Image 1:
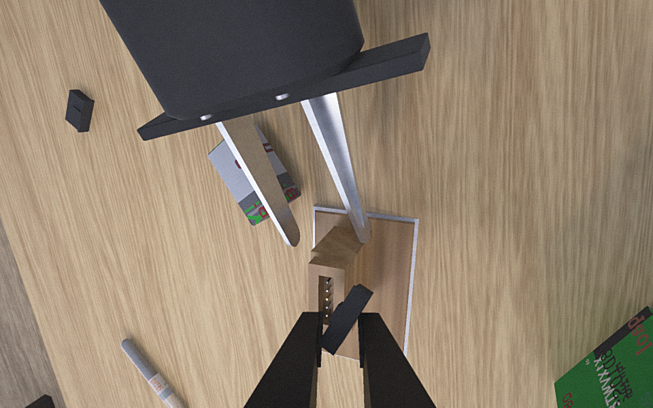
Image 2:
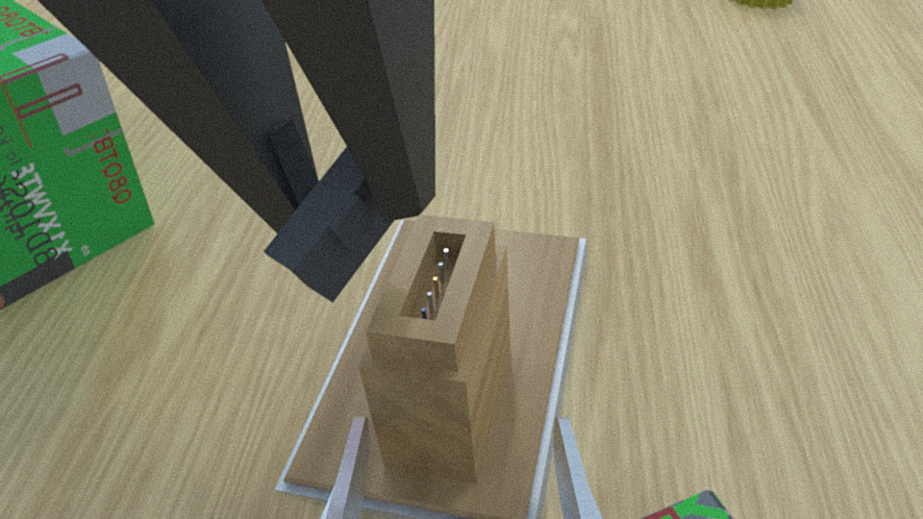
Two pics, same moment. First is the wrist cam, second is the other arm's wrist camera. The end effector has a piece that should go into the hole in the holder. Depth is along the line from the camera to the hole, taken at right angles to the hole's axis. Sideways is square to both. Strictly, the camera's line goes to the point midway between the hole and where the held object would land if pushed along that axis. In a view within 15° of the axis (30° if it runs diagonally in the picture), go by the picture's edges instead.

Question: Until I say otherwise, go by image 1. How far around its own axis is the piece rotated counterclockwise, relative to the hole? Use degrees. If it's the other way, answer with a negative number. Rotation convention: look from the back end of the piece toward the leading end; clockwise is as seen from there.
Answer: -25

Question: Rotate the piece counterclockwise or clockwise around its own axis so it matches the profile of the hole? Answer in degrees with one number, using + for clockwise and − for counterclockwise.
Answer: -25

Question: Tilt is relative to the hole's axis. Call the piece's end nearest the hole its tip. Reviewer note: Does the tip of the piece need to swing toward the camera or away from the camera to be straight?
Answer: The tip needs to swing 23° toward the camera.

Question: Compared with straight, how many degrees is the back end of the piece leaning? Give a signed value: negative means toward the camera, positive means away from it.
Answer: -23°

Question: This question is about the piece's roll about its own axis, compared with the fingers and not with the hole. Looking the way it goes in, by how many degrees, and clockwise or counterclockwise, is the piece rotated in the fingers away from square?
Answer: It's rotated 32° clockwise away from square.

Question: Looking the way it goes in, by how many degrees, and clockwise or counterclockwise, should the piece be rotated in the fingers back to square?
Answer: It should be rotated 32° counterclockwise back to square.

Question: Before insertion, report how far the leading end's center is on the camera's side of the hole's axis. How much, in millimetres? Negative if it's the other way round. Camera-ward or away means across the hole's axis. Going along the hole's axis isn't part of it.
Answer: 7
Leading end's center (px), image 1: [351, 312]
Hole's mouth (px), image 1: [325, 301]
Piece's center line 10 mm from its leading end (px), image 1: [346, 317]
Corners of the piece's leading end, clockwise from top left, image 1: [360, 283], [373, 292], [343, 342], [329, 332]
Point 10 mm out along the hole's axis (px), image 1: [317, 313]
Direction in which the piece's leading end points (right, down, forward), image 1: [0.24, 0.11, 0.96]
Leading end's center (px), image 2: [358, 244]
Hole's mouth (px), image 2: [434, 272]
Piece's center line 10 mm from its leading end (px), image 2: [339, 219]
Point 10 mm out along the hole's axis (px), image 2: [429, 233]
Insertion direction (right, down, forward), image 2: [0.07, 0.74, 0.67]
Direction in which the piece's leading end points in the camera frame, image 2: [0.22, 0.42, 0.88]
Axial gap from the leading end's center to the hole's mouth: 7 mm
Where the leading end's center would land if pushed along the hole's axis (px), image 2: [364, 271]
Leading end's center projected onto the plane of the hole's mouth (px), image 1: [356, 303]

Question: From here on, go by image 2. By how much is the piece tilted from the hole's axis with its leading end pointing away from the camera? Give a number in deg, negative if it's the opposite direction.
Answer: 20
